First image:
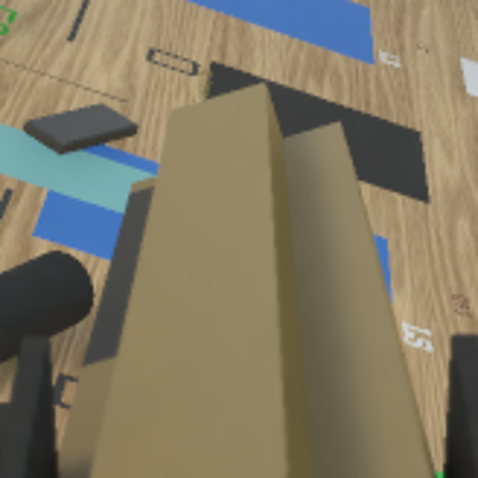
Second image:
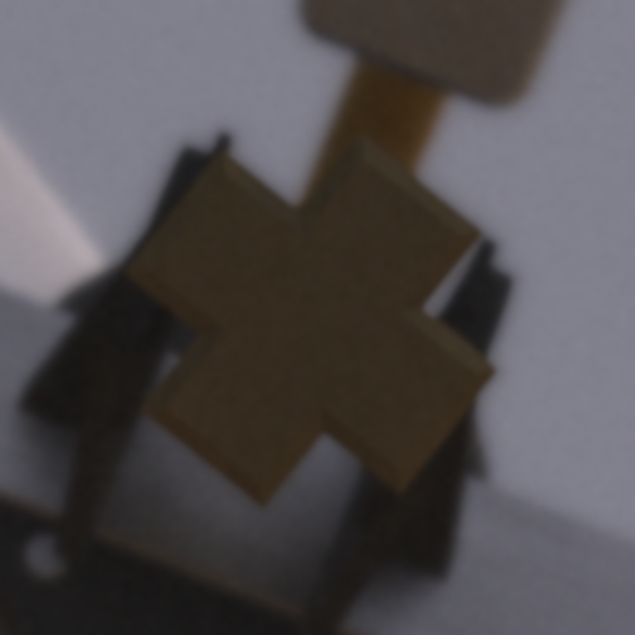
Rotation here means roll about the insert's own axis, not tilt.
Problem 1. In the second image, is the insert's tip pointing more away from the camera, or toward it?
toward
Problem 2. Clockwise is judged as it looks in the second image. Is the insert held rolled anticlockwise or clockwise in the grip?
clockwise
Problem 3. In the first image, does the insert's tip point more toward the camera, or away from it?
away
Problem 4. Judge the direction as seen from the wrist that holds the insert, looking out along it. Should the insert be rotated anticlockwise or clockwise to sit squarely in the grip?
clockwise
